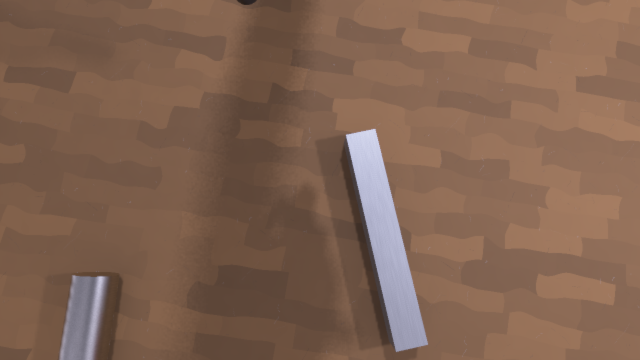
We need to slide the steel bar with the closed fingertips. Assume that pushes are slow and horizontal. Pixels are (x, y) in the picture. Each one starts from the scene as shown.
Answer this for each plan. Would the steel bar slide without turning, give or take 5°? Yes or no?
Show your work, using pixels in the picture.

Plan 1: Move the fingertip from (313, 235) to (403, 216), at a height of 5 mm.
Center of mass: (382, 234)
Looking along the push, its line passes 12 mm left of the center of mass.
Pushing on the left turns it clockwise.
Answer: No

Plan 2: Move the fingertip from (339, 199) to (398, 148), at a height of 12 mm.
Center of mass: (382, 234)
Looking along the push, its line passes 49 mm left of the center of mass.
Pushing on the left turns it clockwise.
Answer: No

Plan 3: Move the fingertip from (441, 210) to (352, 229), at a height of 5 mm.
Center of mass: (382, 234)
Looking along the push, its line passes 11 mm right of the center of mass.
Pushing on the right turns it counterclockwise.
Answer: No

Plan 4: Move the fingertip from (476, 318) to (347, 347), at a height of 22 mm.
Center of mass: (382, 234)
Looking along the push, its line passes 84 mm left of the center of mass.
Pushing on the left turns it clockwise.
Answer: No

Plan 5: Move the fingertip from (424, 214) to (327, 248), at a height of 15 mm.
Center of mass: (382, 234)
Looking along the push, its line passes 5 mm right of the center of mass.
Pushing on the right turns it counterclockwise.
Answer: No
